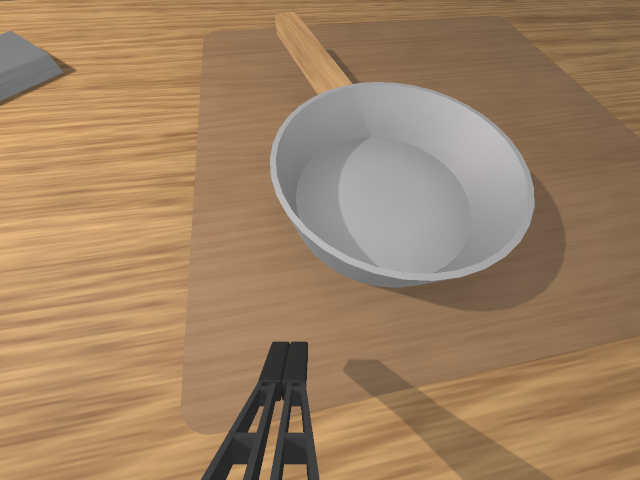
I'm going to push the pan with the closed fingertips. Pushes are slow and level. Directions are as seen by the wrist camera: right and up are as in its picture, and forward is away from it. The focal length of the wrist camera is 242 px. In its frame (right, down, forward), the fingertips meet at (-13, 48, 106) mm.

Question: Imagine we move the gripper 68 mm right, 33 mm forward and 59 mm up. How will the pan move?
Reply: It slides, and turns counterclockwise by about 20° (seen from above).
